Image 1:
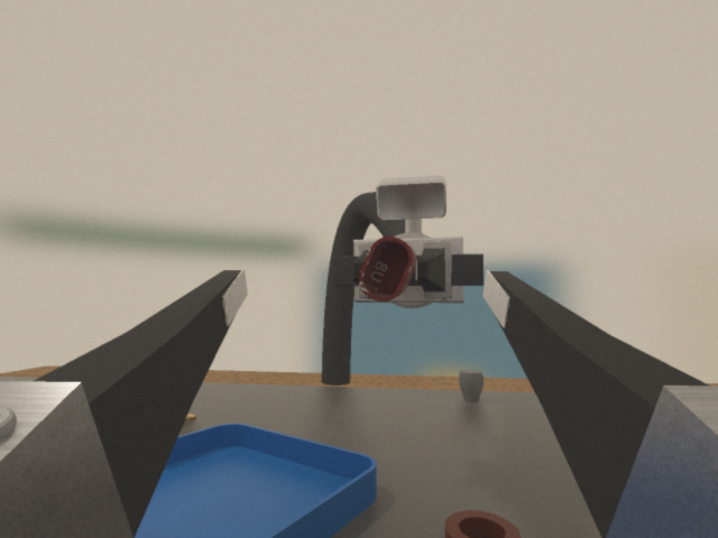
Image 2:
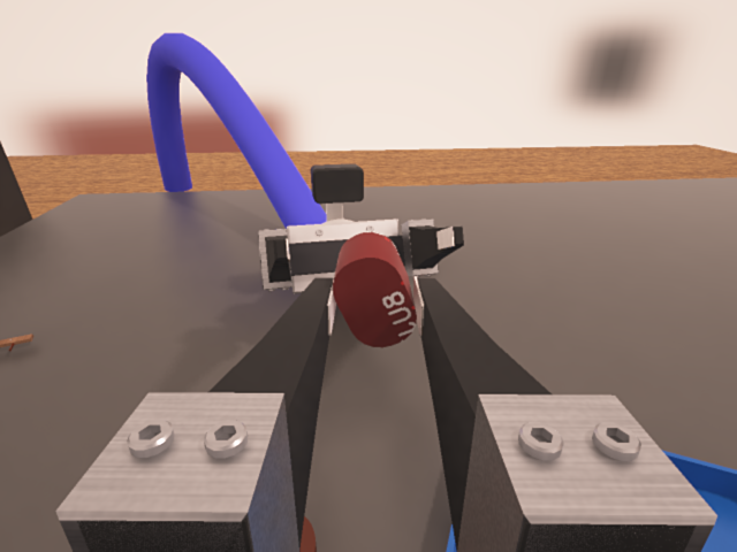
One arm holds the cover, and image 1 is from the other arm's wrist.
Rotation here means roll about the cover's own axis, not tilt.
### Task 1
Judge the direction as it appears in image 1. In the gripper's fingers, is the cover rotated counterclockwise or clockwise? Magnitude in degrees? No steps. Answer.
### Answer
Clockwise, 23.9 degrees
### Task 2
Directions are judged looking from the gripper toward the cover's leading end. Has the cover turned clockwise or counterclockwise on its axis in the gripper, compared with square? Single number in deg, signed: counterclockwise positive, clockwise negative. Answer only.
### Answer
23.9
